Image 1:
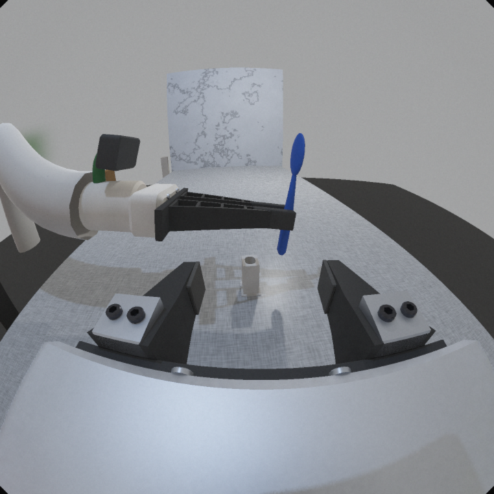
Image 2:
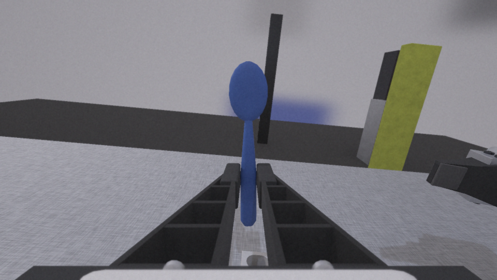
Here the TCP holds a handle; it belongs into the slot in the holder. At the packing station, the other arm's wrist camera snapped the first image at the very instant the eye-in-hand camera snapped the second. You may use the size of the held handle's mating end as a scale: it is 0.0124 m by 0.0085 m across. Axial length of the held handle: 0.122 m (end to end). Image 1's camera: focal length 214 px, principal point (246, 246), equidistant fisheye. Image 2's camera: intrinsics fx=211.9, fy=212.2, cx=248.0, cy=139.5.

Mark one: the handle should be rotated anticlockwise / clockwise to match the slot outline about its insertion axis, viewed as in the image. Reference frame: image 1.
clockwise
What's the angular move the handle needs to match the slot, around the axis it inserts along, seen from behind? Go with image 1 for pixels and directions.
6 degrees clockwise
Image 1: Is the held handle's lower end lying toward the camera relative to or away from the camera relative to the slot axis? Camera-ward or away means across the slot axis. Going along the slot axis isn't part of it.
Away
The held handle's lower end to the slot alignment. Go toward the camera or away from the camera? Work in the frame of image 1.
Toward
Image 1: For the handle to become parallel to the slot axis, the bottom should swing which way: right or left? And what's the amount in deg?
Right, 6 degrees
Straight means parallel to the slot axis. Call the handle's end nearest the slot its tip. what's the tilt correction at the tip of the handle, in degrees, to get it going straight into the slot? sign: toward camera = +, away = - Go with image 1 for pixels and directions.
-7°
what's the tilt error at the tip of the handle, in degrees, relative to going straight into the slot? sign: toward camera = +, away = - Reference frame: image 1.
+7°
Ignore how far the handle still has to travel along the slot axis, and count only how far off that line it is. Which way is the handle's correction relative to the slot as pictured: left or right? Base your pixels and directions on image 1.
Left
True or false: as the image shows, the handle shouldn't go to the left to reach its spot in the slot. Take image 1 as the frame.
False
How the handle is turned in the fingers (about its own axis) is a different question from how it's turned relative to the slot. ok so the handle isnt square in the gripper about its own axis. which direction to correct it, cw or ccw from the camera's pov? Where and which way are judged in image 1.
cw
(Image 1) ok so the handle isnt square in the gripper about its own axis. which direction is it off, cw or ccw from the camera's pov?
ccw
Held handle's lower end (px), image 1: (280, 253)
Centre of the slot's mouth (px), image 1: (250, 260)
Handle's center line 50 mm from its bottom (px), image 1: (289, 207)
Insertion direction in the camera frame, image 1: [0.01, 0.87, 0.49]
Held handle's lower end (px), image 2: (248, 224)
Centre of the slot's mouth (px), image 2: (257, 261)
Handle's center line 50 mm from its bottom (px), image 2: (248, 162)
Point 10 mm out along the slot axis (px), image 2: (259, 249)
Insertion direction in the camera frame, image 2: [-0.09, 0.95, 0.28]
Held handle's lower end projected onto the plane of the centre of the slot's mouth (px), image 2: (248, 226)
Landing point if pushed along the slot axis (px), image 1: (280, 255)
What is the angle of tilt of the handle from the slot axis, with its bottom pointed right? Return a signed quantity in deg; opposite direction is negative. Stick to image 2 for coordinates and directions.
+6
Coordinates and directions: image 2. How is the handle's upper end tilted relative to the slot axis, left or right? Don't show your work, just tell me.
Left
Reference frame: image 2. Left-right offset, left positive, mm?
9.5 mm
